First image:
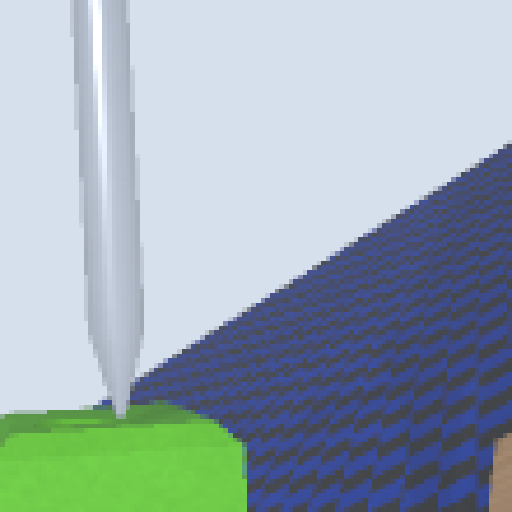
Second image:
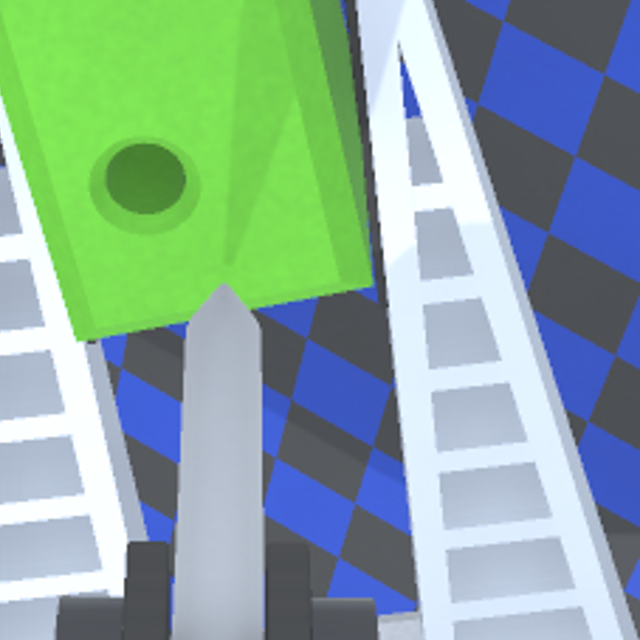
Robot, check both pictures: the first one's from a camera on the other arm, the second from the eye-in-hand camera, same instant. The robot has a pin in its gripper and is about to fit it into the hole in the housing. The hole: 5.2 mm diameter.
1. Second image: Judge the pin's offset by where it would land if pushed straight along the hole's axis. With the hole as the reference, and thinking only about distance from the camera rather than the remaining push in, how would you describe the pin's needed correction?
Closer to the camera

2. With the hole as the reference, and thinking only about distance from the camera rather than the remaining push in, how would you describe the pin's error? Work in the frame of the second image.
Further from the camera than the target

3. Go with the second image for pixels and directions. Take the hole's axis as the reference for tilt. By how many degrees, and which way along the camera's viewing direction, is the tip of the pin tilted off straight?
6° away from the camera

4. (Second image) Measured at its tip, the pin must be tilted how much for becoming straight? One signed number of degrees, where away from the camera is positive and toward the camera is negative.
-6°

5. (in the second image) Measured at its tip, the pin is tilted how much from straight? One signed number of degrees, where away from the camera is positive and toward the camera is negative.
+6°

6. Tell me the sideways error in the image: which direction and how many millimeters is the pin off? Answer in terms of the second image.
Right, 5.3 mm

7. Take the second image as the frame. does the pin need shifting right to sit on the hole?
no

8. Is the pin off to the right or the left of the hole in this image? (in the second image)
The right
